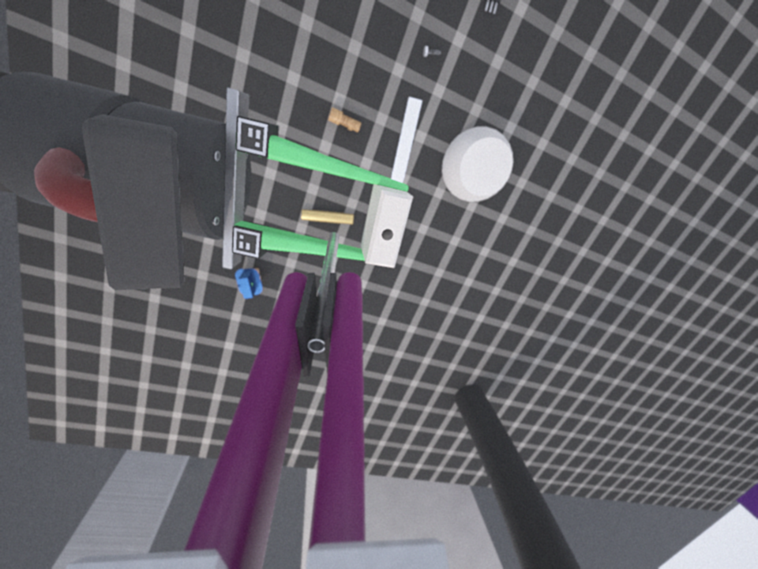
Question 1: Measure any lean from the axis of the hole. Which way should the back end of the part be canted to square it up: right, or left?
It should be canted right.

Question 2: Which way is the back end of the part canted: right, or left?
It's canted left.

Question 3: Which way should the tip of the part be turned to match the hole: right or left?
Left

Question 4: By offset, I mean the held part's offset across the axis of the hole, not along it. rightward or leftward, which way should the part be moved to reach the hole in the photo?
rightward

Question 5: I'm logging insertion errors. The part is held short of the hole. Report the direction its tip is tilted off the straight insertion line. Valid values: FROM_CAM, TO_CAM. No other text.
TO_CAM

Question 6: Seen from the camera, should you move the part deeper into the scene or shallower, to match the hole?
Deeper

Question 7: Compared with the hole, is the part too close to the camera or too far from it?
Too close

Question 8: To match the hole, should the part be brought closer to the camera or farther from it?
Farther
